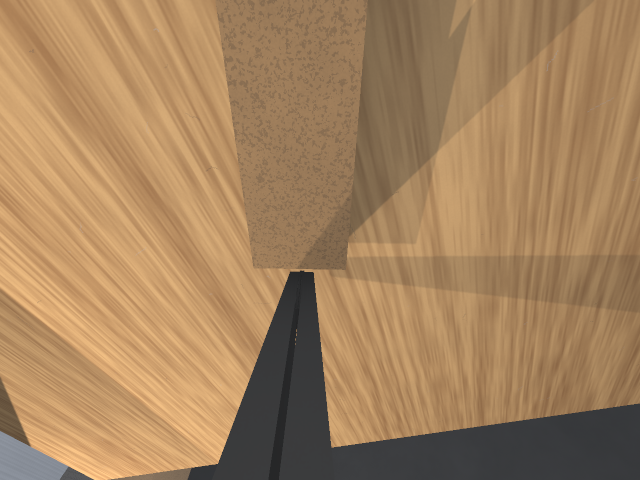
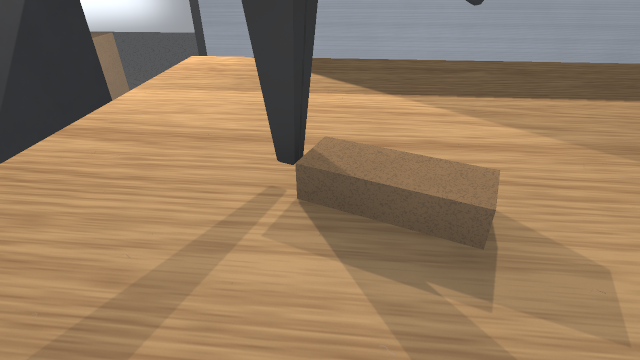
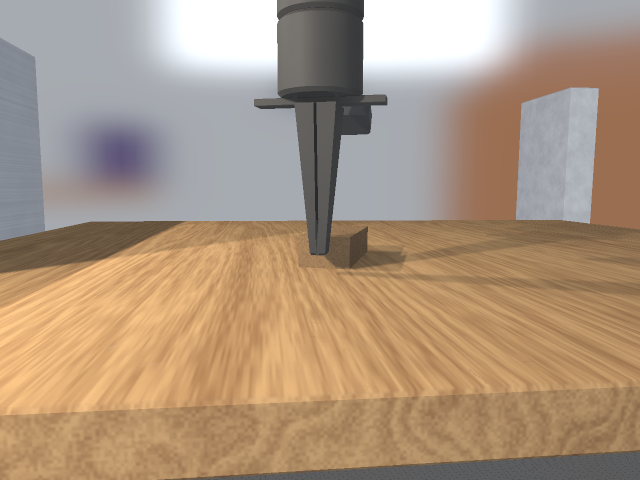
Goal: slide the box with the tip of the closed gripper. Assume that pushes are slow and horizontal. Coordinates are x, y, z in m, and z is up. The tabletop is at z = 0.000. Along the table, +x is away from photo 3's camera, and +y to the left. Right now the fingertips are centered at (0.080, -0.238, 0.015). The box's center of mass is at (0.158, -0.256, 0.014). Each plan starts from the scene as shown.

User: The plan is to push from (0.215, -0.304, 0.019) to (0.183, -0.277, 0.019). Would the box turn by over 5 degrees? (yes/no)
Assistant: yes

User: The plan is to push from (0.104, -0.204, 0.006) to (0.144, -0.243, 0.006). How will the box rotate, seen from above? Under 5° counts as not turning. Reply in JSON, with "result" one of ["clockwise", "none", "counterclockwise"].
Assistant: {"result": "counterclockwise"}

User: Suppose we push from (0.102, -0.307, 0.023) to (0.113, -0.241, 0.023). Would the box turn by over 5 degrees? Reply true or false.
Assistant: true

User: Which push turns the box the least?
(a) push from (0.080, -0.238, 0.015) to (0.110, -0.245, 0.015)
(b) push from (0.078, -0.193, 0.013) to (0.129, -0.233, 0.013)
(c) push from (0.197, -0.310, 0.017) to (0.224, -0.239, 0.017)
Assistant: (a)

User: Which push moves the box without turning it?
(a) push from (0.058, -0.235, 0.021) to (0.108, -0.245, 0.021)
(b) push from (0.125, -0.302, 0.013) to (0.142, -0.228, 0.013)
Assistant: (a)

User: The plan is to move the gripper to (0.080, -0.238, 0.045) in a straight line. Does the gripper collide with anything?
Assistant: No

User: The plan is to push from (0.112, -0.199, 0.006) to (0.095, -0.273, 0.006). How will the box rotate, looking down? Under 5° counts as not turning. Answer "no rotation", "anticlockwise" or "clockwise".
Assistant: anticlockwise

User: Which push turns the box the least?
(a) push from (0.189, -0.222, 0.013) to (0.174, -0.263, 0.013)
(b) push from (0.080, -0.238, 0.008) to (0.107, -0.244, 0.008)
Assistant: (b)
